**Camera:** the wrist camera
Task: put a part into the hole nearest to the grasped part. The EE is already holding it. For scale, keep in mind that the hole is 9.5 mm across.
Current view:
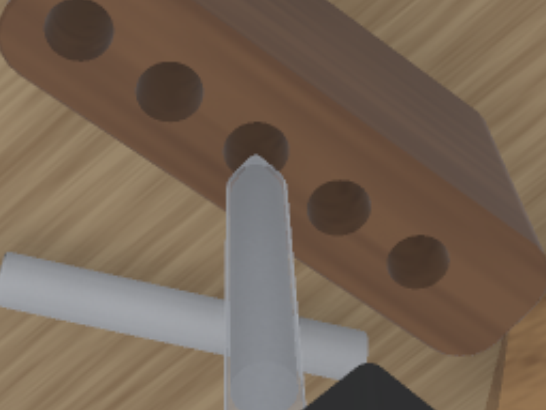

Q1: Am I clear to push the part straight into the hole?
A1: Yes. It's lined up and straight, so guide it straight in.
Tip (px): (255, 161)
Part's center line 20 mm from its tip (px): (258, 248)
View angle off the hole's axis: 31°
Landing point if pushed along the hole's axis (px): (255, 153)
